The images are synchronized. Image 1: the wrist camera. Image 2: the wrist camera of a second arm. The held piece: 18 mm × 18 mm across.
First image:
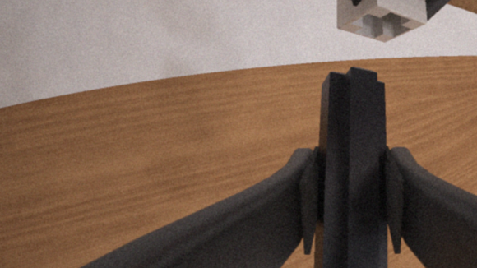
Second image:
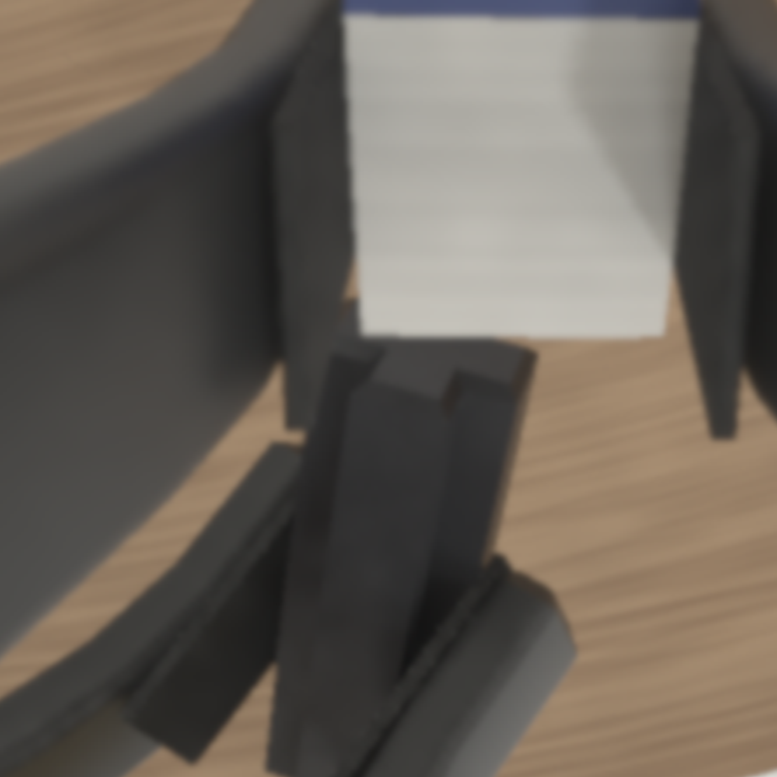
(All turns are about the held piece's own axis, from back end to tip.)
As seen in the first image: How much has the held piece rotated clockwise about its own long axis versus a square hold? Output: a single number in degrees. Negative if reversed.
21.2
